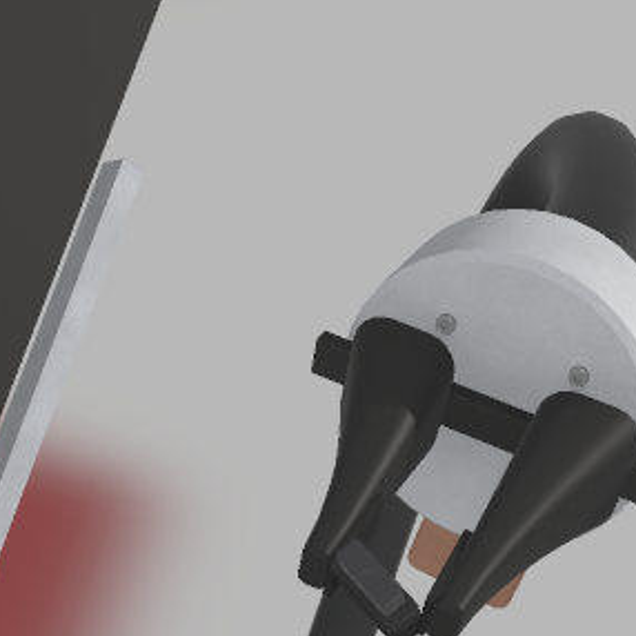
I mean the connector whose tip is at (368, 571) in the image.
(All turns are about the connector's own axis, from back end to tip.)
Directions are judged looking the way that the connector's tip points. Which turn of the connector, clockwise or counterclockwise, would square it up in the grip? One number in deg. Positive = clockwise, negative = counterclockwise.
24
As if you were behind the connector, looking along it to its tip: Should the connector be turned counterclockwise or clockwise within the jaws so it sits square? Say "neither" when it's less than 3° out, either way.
clockwise
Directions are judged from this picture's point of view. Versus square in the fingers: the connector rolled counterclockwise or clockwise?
clockwise
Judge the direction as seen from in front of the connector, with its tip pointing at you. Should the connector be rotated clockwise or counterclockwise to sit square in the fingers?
counterclockwise
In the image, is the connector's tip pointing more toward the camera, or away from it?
toward
